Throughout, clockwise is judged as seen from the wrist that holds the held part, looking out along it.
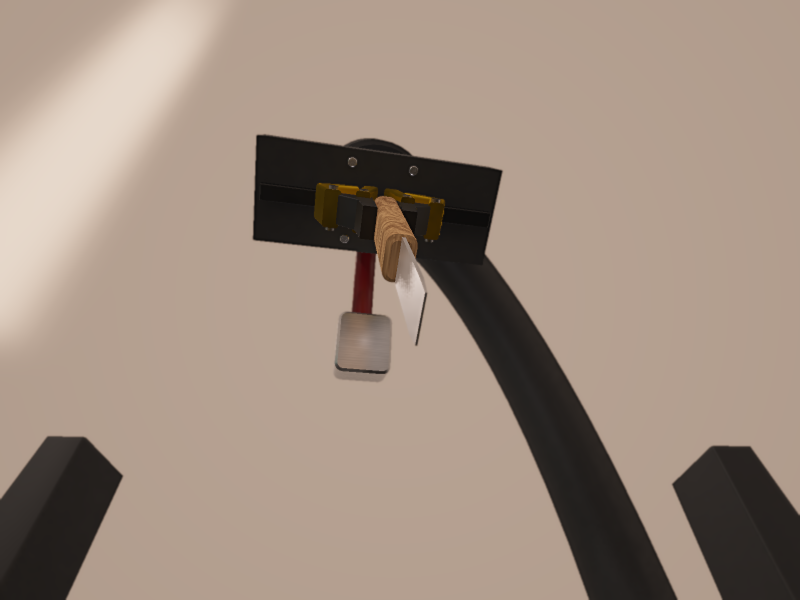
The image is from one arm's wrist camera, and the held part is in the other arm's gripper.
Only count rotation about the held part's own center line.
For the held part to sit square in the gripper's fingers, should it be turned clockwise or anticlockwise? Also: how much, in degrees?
0°
